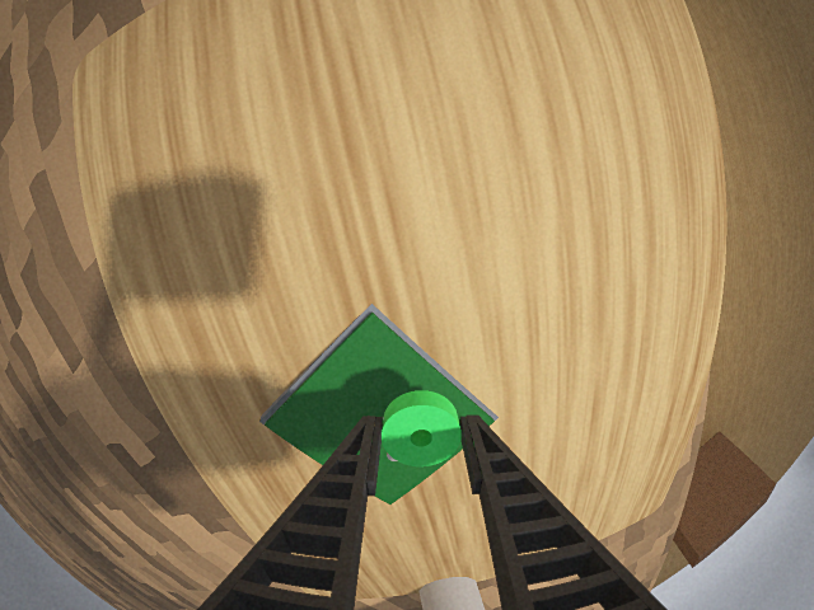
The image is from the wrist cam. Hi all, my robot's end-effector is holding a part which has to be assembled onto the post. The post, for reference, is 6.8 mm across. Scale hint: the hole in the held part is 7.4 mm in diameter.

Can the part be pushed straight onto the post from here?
No. Tilt the part's rear end 8° right, pivoting on its leading end. Shift the part 11.5 mm left and 14.6 mm farther from the camera. Then slide it straight on.
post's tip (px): x=395, y=454
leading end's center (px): x=420, y=421
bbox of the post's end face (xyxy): [386, 448, 404, 461]
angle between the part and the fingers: 0°
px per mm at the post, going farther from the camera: 1.9
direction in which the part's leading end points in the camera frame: [0.01, -0.26, 0.96]
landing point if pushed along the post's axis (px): x=419, y=418
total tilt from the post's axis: 8°
